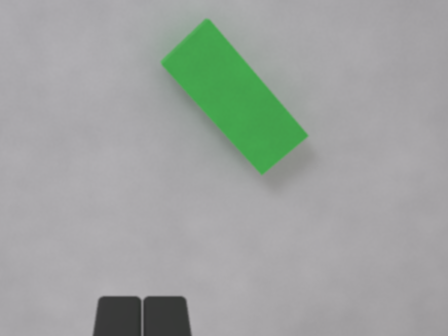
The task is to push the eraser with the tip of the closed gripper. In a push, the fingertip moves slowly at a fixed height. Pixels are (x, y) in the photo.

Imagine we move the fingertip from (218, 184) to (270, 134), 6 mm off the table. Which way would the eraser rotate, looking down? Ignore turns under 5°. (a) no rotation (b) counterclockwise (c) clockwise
b
